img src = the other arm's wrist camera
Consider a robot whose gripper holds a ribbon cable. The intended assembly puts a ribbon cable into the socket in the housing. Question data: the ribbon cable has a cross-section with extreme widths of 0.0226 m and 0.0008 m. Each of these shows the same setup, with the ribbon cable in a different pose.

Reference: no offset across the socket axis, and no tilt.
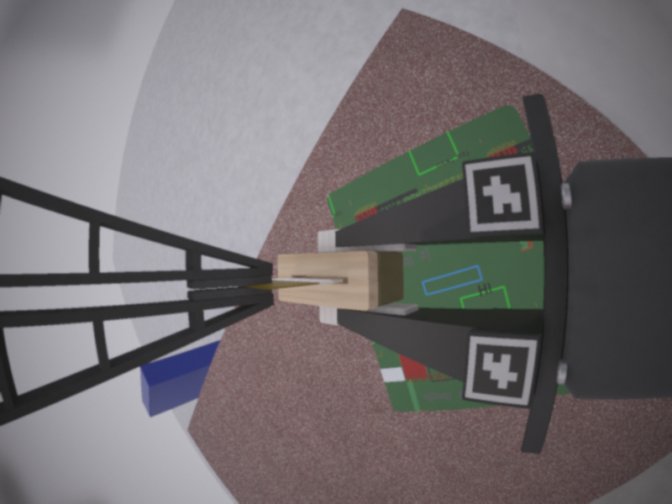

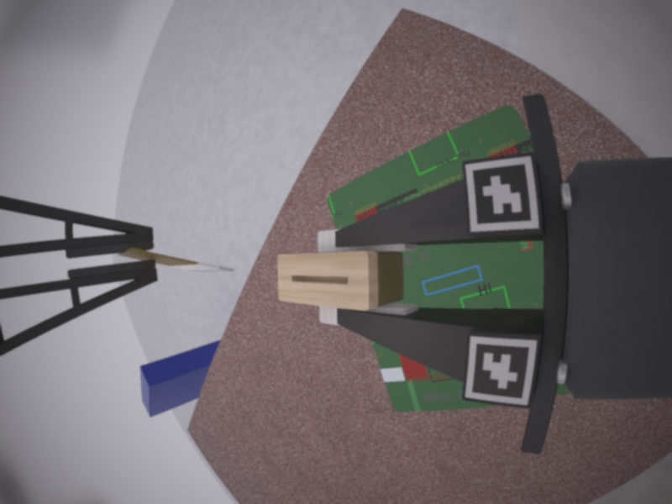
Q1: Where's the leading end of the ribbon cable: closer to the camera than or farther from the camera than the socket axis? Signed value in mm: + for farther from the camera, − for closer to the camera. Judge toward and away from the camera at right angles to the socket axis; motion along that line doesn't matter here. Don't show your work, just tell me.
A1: 13
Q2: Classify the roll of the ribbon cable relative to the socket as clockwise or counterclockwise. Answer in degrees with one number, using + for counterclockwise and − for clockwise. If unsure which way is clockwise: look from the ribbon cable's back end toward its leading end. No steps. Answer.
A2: 1
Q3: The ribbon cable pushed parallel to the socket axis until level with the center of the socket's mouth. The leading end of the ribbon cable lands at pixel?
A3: (289, 267)

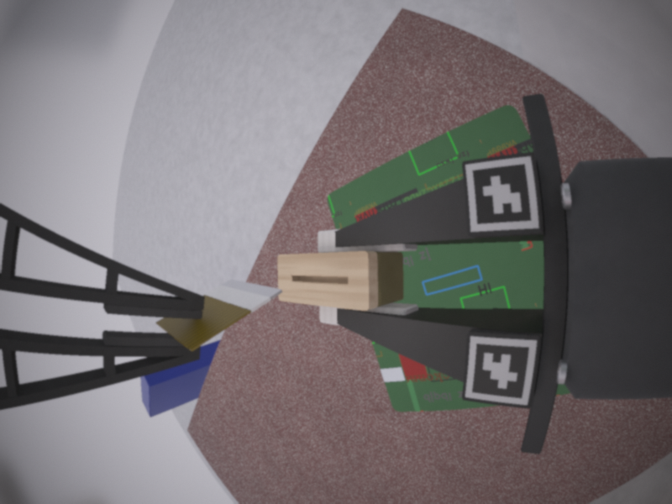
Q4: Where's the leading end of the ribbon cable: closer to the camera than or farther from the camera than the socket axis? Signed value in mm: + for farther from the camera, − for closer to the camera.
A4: 2
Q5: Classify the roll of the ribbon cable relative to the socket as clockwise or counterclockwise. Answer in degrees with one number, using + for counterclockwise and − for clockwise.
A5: -5
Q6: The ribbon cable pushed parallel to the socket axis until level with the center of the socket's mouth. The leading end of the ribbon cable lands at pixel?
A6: (312, 279)

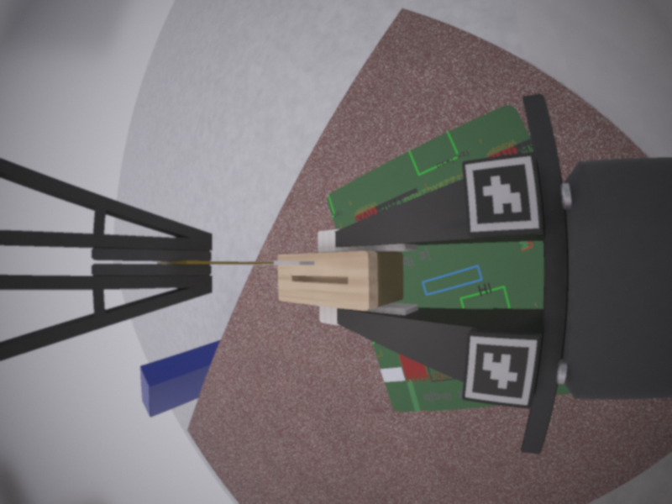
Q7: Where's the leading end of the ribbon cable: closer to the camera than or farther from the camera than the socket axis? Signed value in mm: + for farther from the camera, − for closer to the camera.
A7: -11
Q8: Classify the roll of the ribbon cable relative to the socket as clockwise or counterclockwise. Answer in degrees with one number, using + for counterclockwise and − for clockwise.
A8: 0
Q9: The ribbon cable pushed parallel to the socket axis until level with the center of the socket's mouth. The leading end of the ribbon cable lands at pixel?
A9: (344, 261)

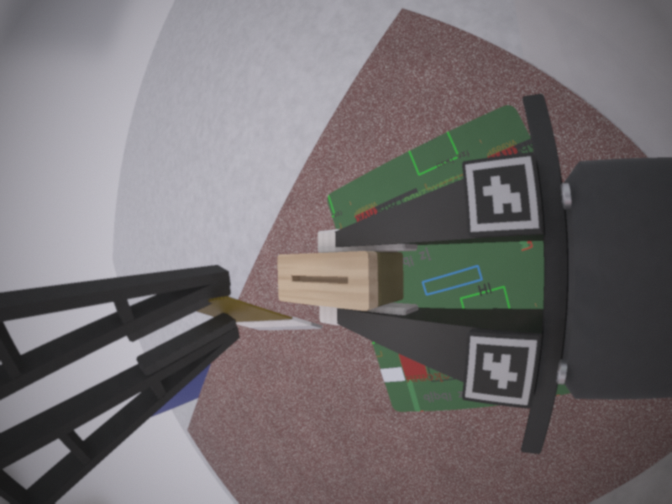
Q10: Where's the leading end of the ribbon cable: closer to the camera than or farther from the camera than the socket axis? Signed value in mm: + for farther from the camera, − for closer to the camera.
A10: -4
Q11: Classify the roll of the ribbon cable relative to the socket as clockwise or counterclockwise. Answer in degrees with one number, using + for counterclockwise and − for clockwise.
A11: 10
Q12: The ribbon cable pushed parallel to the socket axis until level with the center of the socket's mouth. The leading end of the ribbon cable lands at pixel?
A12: (334, 316)

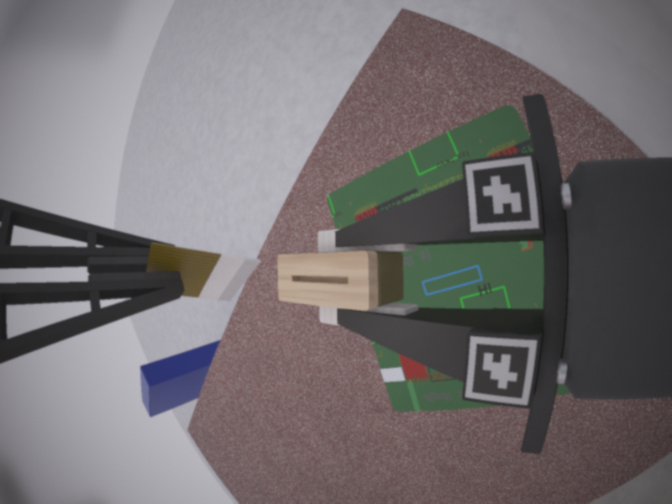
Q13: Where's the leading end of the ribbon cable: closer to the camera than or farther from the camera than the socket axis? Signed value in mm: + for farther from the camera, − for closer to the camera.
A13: 5
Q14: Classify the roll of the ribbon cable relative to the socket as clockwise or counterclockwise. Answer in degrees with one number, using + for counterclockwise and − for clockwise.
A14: 30
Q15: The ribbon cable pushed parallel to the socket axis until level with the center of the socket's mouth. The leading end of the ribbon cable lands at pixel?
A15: (306, 277)

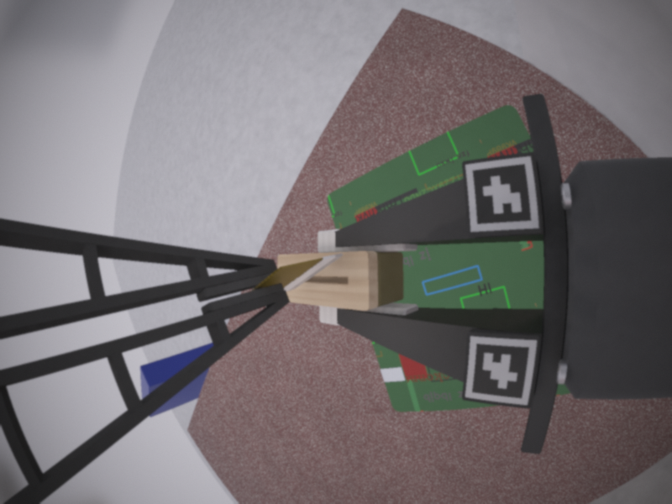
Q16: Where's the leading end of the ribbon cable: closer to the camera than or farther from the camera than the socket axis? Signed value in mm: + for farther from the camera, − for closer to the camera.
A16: -1
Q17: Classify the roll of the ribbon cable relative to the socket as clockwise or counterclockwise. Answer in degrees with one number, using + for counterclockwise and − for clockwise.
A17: 28
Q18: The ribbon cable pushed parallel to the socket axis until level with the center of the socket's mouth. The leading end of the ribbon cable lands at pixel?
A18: (319, 272)
